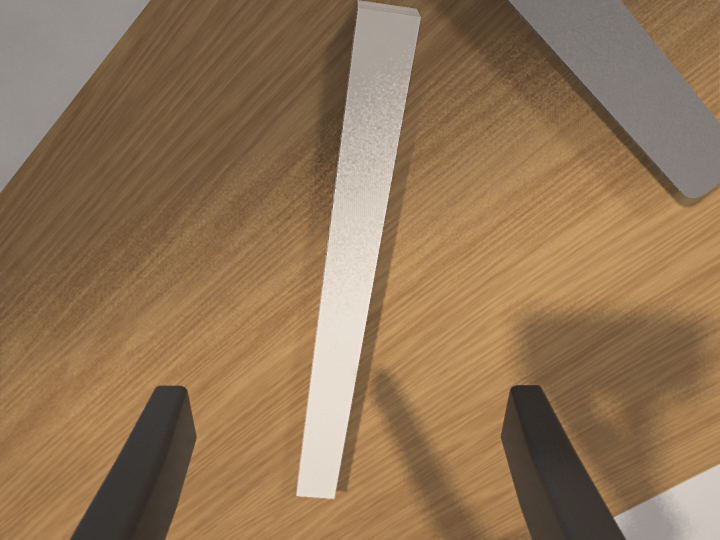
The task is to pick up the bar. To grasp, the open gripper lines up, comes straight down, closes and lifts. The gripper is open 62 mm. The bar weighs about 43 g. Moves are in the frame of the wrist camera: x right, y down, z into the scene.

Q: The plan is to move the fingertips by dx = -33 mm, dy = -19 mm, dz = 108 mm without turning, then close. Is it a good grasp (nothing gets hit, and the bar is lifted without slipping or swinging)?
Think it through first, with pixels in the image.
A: Open fingertips: [184, 295] and [349, 296]
Their height above the table: 3 mm
Way in: a finger hits the bar at [364, 293].
Answer: No.

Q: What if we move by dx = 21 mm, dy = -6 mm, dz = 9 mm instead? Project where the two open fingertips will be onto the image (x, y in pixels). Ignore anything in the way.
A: [305, 378] and [594, 377]

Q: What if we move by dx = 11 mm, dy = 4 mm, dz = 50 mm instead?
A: [282, 387] and [502, 387]

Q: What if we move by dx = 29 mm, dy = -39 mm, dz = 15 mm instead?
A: [340, 223] and [617, 224]

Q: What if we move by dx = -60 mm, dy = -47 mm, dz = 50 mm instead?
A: [26, 204] and [249, 204]

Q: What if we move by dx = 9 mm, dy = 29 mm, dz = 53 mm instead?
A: [277, 470] and [493, 469]

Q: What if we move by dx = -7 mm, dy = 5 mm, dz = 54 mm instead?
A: [220, 387] and [435, 387]
